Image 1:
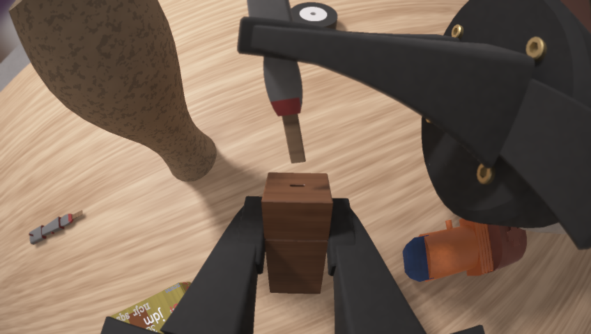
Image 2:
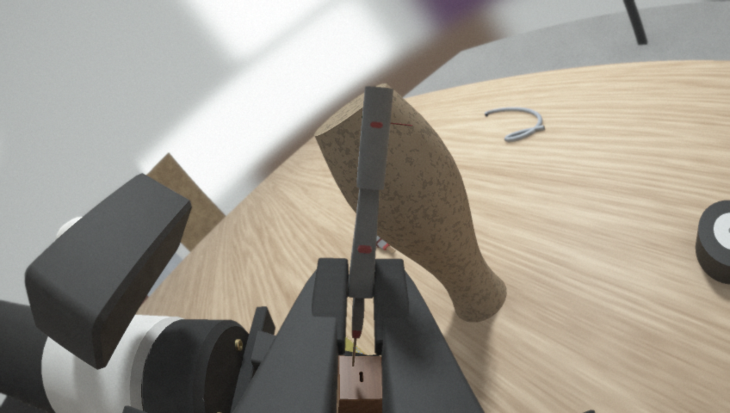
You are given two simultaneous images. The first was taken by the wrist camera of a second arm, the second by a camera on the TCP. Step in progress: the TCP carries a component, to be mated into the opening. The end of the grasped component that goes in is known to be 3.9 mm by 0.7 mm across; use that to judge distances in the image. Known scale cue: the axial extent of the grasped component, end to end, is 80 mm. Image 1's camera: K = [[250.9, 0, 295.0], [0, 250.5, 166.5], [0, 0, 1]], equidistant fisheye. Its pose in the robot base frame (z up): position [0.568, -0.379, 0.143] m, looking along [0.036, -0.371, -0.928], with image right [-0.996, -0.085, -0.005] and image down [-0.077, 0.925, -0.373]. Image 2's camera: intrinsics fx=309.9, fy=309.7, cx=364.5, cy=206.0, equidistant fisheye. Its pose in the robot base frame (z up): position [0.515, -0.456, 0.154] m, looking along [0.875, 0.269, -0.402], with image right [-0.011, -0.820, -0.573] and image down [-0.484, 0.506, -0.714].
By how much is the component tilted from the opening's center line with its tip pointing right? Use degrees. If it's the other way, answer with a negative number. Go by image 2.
1.1

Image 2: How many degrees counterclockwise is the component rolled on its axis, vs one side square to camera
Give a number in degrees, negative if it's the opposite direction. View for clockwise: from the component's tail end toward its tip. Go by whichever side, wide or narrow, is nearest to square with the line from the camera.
3.1

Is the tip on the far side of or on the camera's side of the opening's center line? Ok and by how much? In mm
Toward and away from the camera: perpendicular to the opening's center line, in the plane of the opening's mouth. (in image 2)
Camera's side, 1 mm

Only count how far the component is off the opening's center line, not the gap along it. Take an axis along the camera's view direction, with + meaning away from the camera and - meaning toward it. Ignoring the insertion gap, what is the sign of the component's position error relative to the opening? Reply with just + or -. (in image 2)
-

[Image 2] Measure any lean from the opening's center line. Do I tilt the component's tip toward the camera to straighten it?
No.
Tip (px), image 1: (298, 162)
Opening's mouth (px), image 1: (297, 185)
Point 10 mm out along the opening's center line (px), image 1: (298, 153)
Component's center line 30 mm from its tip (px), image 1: (276, 41)
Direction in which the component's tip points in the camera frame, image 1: [0.17, 0.88, 0.45]
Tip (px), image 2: (353, 362)
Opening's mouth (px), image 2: (361, 376)
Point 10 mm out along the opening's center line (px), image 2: (364, 360)
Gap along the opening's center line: 9 mm
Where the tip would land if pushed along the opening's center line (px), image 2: (351, 377)
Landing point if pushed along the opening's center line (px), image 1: (297, 192)

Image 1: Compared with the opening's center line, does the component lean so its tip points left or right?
Right

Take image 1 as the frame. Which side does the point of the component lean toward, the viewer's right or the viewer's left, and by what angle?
The viewer's right, 10.4°
